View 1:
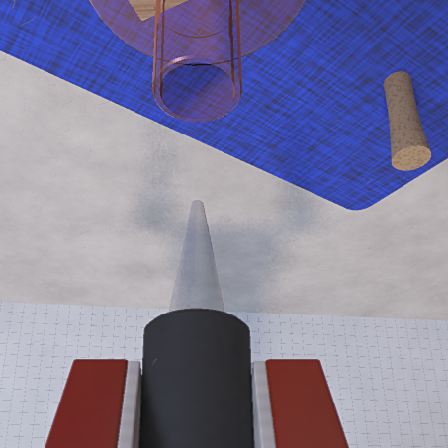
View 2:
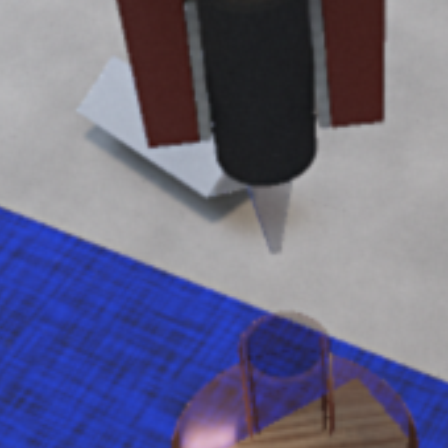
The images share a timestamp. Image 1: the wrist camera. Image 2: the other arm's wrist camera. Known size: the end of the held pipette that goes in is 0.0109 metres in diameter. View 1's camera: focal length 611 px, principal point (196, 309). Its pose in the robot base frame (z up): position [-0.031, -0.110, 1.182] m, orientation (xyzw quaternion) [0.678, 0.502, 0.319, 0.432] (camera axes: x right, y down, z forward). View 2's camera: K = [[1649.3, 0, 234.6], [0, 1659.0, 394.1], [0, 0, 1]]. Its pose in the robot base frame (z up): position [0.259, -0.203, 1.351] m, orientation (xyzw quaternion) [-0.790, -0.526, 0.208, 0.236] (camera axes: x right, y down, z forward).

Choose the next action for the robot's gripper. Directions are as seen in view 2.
It's lined up and straight, so slide it straight in.

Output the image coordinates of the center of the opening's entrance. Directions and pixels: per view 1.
(197, 92)

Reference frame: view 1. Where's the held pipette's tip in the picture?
(197, 203)

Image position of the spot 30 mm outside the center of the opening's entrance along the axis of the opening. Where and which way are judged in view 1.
(197, 211)

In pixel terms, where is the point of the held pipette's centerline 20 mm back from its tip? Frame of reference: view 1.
(197, 297)

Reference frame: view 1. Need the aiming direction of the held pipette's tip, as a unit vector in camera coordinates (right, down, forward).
[0.00, -0.91, 0.42]

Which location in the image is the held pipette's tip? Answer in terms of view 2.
(275, 250)

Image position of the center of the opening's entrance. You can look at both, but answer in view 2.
(284, 346)

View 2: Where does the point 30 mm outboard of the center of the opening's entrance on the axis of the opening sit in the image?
(275, 248)

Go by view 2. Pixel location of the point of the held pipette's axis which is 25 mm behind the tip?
(266, 156)

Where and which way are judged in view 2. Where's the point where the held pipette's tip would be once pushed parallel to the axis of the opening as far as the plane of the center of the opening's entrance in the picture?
(283, 343)

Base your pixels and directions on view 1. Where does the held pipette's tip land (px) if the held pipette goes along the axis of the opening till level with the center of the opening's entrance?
(197, 89)
